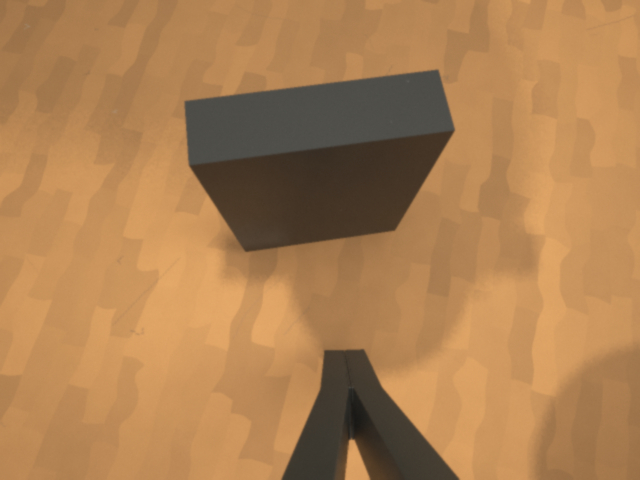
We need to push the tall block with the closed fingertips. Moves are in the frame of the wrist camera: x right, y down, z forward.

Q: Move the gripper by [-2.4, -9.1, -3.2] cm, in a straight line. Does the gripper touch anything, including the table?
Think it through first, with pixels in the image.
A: Path of the gripper's tip: [344, 372] to [269, 92]
Height above the table: 0.7 cm to 6.3 cm
After 5.4 cm, a finger hits the tall block at [285, 210].
Answer: Yes.
